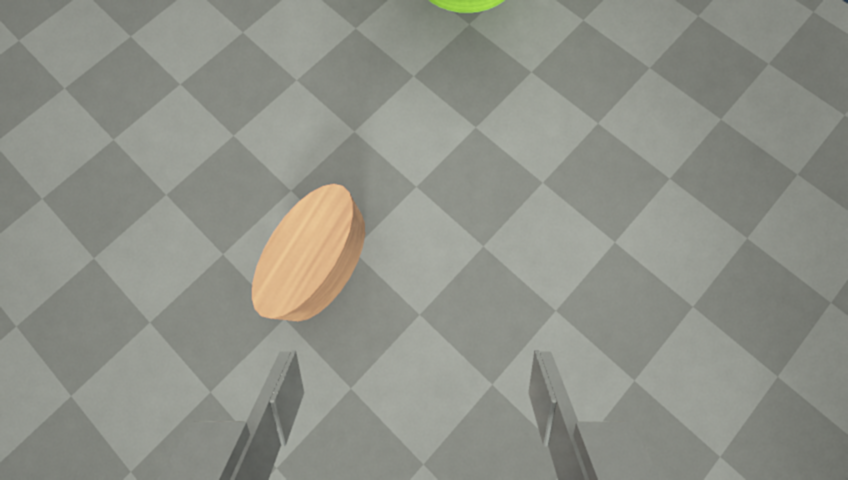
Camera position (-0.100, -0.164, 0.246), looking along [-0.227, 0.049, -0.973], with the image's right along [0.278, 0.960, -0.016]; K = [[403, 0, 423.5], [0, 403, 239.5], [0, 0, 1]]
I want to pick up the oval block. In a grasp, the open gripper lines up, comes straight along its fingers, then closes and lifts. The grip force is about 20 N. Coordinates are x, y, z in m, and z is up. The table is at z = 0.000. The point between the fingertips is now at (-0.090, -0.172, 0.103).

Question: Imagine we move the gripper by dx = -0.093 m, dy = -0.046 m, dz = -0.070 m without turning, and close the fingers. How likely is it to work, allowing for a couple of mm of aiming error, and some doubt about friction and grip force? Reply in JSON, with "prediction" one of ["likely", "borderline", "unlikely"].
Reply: {"prediction": "likely"}

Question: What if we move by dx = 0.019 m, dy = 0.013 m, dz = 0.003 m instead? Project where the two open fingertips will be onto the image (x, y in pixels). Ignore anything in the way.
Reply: (350, 420) and (592, 421)

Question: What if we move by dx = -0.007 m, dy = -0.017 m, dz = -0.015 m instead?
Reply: (265, 361) and (472, 361)

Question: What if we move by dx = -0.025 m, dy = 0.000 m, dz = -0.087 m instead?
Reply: (339, 313) and (478, 312)
